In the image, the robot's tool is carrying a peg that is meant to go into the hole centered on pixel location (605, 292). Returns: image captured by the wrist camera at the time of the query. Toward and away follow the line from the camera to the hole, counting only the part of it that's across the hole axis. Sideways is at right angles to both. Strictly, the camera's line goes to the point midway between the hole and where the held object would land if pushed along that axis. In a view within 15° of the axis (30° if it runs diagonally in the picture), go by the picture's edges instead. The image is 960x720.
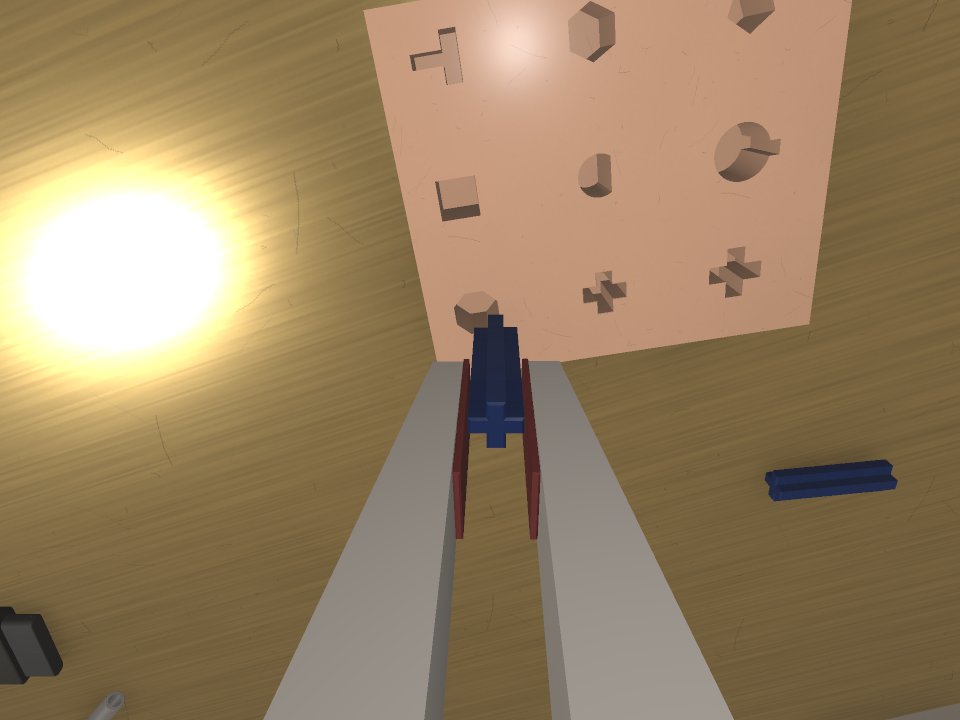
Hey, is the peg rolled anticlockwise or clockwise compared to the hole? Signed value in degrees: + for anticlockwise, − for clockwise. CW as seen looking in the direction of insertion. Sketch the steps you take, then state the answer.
Across its tip, its midline runs from [476, 333] to [515, 333]
Matched to the hole, that would run from [476, 335] to [514, 330]
So it's rolled about 8° clockwise
Answer: -8
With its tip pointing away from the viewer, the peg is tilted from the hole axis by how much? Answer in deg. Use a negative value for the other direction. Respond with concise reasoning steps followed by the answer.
Tip at [495, 333]
30 mm back along its center line: [496, 396]
If it were straight, that would be at [505, 391]
The difference has a component of 1.6 px away from the viewer
At about 4.16 px/mm, that's 1.6 / 4.16 = 0.4 mm
Its back end leans asin(0.4 / 30) = 1° that way, so its tip points toward the viewer
Answer: -1
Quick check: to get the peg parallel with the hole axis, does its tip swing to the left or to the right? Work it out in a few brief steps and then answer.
Tip at [495, 333]
30 mm back along its center line: [496, 396]
If it were straight, that would be at [505, 391]
The difference has a component of 10.5 px to the left
At about 4.71 px/mm, that's 10.5 / 4.71 = 2.2 mm
Its back end leans asin(2.2 / 30) = 4° that way, so its tip points to the right
Answer: Left
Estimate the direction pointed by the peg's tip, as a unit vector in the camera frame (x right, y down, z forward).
[0.02, -0.49, 0.87]
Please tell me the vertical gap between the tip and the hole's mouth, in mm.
4.0 mm
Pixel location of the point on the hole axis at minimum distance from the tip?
[608, 298]
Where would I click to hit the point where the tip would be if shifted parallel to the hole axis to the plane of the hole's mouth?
[494, 327]
